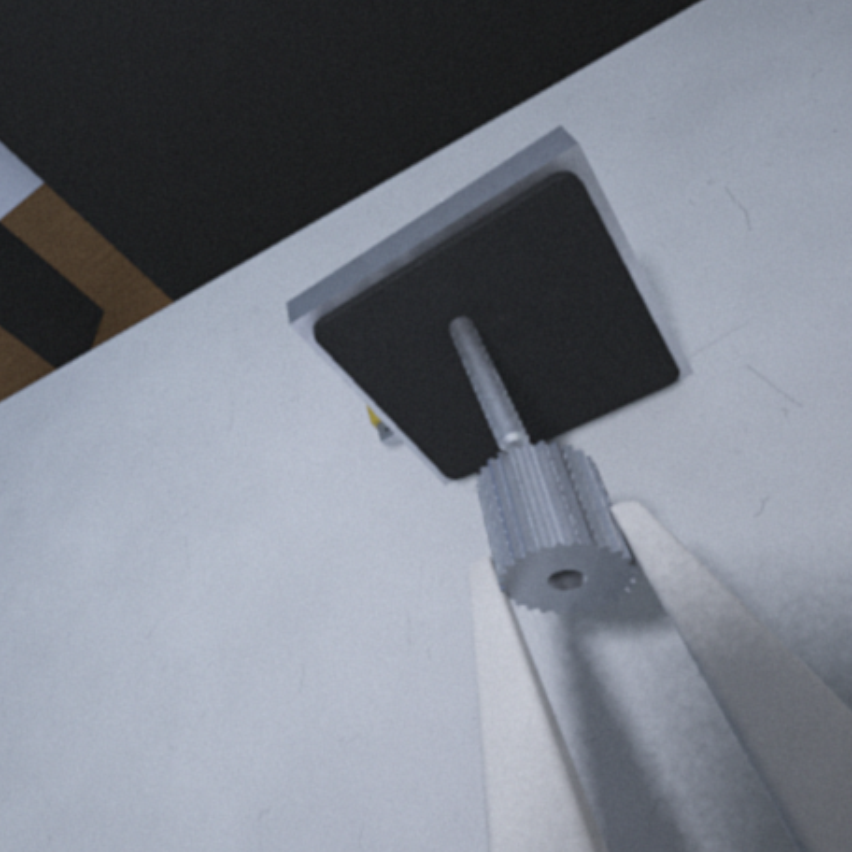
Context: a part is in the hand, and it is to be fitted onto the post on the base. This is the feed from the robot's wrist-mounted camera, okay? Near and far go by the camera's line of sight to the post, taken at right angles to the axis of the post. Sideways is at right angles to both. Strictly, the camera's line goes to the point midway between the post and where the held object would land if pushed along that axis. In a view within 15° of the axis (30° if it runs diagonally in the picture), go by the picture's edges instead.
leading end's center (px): (535,479)
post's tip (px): (515,445)
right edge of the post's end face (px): (525,442)
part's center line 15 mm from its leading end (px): (555,544)
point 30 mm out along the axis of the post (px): (574,575)
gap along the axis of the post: 9.5 mm
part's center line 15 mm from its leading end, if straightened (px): (565,546)
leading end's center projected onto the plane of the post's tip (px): (518,443)
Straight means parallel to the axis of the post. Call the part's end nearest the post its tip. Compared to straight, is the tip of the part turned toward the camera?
No
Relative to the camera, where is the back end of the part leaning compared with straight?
Toward the camera
